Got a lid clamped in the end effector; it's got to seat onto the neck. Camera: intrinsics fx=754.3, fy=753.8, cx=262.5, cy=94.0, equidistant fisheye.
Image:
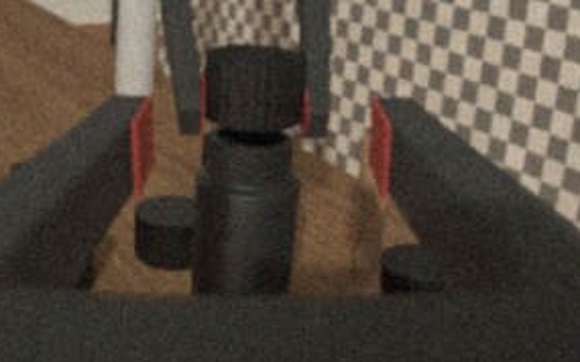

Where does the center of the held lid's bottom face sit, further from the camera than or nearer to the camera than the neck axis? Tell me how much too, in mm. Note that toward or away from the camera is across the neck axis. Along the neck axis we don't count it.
Hard to tell from this view: probably between 7.0 mm nearer and 6.0 mm further. I'd look again from closer, or from another side.
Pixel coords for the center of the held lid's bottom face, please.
(252, 116)
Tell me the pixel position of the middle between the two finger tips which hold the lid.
(254, 125)
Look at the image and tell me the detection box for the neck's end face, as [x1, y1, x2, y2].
[209, 123, 292, 150]
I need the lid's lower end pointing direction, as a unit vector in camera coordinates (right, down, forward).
[-0.07, 0.96, 0.26]
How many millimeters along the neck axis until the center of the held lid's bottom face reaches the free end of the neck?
9.4 mm
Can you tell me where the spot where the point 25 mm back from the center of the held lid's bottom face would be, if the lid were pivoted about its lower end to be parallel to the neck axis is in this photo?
(256, 62)
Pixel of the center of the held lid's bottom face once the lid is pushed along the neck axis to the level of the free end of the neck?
(250, 135)
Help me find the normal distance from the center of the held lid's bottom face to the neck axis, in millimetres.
0.2 mm
